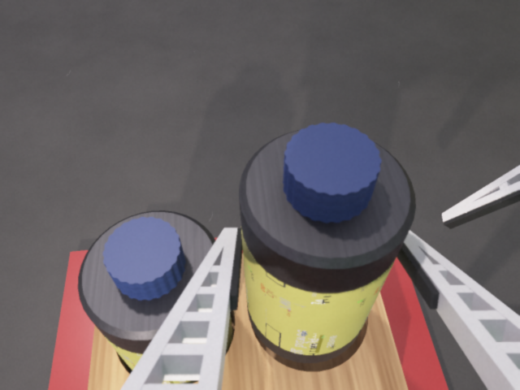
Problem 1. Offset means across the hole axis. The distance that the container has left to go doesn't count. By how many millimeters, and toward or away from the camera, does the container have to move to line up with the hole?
2.8 mm away from the camera.
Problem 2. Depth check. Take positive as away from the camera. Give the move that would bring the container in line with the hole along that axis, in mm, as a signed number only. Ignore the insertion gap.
+2.8
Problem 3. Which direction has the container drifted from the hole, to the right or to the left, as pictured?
It has drifted to the left.
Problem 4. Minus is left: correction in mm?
1.8 mm
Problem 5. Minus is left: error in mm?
-1.8 mm
